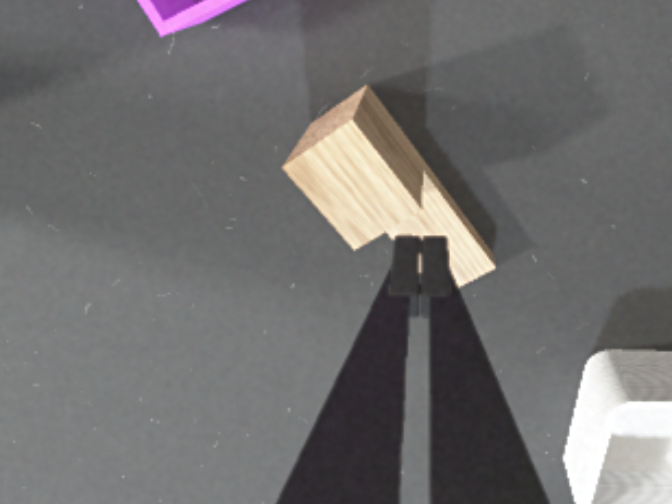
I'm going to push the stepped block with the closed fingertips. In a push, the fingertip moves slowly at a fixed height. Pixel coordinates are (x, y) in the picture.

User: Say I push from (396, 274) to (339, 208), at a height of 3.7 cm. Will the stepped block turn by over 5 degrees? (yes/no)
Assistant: yes
